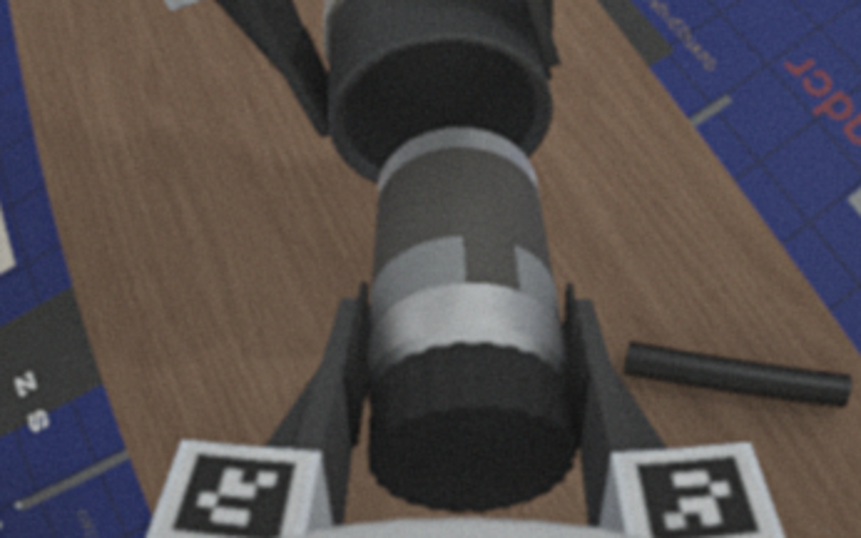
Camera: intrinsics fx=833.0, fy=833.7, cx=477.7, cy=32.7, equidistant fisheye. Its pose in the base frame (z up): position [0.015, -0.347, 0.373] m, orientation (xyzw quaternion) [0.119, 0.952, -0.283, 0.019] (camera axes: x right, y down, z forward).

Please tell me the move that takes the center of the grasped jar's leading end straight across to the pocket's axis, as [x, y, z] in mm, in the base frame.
[0.8, -1.8, 5.8]

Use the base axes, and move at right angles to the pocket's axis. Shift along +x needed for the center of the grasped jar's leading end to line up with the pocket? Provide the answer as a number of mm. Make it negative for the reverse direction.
1

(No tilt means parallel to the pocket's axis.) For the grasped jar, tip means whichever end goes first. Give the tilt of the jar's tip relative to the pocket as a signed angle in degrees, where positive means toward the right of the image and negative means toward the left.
+3°

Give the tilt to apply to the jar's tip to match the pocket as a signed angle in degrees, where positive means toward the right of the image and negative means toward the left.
-3°

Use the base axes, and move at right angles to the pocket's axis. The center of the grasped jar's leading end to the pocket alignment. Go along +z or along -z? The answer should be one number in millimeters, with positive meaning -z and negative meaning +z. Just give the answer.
-6

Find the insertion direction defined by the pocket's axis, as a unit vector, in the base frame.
[-0.05, -0.95, -0.29]

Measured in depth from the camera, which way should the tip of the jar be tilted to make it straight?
Toward the camera

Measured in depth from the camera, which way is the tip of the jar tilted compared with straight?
Away from the camera

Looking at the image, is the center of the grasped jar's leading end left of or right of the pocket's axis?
right

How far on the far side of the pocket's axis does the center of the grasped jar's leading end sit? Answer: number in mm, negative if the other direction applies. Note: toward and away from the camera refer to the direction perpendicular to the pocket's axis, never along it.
6

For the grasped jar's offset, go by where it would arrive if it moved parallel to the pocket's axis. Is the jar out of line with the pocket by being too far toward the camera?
No

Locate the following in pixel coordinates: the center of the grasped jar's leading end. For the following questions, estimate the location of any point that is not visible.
[457, 187]

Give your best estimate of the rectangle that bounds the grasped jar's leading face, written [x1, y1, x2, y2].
[388, 130, 526, 237]

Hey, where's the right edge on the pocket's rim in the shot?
[538, 110]

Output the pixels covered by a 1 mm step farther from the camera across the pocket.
3.3

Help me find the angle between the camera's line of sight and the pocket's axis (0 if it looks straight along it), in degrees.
46

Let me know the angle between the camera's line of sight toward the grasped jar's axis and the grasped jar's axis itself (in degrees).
39

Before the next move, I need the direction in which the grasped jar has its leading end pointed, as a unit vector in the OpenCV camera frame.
[-0.05, -0.47, 0.88]

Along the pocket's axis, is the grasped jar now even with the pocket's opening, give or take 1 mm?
no

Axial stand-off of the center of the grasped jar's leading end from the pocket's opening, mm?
13 mm

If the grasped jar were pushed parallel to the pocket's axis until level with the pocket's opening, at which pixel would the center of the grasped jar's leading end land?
[451, 141]

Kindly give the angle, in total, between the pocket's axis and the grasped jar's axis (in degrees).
12
